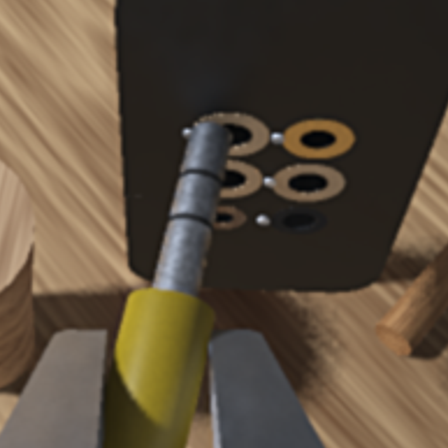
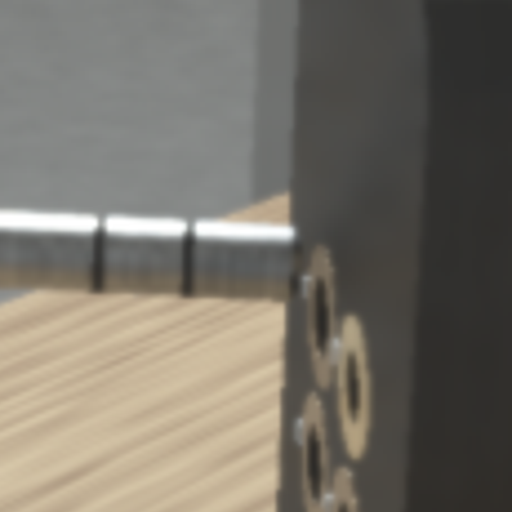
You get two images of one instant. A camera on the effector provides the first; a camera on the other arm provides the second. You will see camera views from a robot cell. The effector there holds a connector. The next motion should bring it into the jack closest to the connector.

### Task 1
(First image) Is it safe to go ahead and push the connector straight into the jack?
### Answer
No. Swing the connector's back end 8° right, pivoting on its tip. Shift the connector 3 mm right and 4 mm away from the camera. Then push it straight in.
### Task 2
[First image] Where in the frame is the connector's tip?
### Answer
(212, 129)
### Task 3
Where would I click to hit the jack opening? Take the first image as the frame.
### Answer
(230, 135)
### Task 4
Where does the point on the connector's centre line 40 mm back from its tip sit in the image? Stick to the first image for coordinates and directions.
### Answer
(155, 374)
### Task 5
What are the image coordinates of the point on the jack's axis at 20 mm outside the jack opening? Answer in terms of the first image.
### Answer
(226, 250)
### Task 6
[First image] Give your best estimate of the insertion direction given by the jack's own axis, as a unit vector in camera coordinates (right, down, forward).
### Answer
[0.06, -0.76, 0.65]
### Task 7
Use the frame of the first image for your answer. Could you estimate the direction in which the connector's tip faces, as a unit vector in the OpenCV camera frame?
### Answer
[0.21, -0.74, 0.64]
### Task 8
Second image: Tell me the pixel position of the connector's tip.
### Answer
(300, 265)
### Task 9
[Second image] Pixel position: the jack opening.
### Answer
(321, 316)
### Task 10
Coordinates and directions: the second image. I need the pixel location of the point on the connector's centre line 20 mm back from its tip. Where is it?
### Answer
(65, 254)
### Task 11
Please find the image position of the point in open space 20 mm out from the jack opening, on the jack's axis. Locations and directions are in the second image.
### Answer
(84, 320)
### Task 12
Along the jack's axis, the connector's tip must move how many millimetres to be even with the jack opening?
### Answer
1 mm
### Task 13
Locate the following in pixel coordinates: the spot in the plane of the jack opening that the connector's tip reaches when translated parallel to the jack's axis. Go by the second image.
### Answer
(317, 264)
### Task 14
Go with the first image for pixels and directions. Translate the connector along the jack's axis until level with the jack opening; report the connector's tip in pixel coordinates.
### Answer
(213, 121)
